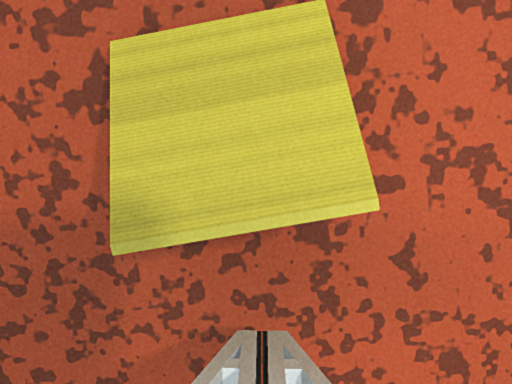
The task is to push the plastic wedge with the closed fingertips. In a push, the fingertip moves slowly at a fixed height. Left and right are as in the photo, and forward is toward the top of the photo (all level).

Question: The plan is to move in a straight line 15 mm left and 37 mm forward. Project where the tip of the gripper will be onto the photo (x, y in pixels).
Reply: (191, 187)

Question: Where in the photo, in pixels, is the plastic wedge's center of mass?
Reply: (235, 137)

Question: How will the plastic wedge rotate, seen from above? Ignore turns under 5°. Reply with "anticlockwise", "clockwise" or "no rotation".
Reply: clockwise
